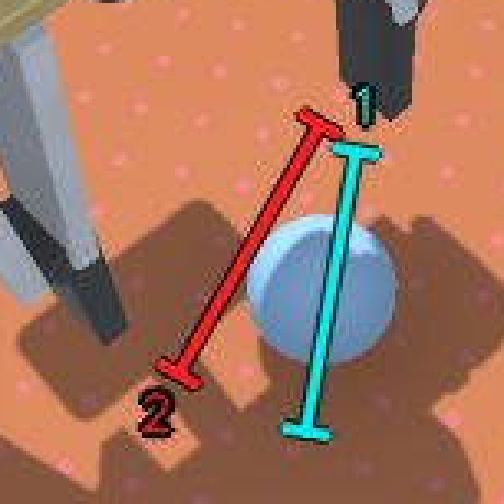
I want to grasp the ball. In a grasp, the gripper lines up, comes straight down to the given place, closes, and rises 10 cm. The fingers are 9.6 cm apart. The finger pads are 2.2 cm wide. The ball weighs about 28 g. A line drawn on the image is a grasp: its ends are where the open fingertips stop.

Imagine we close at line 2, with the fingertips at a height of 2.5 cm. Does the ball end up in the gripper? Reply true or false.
false
